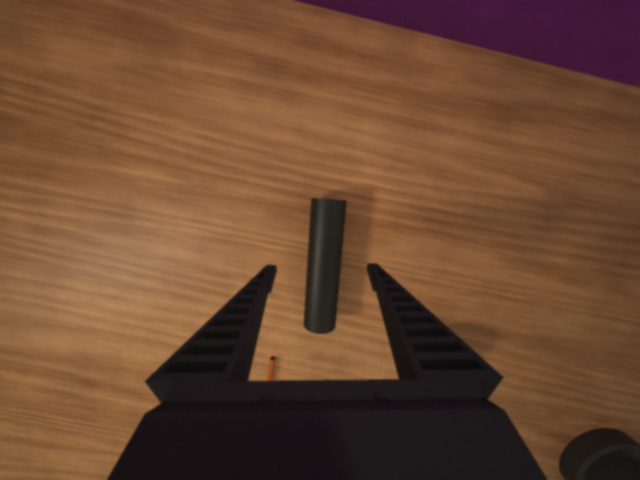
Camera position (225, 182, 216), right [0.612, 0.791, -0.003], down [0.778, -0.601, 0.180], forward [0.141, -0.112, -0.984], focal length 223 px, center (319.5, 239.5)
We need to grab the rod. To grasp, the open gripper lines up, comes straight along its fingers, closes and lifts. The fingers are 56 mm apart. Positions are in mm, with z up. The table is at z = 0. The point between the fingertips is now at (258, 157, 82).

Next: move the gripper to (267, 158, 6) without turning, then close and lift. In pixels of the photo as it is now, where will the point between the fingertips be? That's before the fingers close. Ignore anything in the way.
(327, 249)

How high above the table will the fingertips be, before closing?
6 mm

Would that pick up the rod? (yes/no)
yes
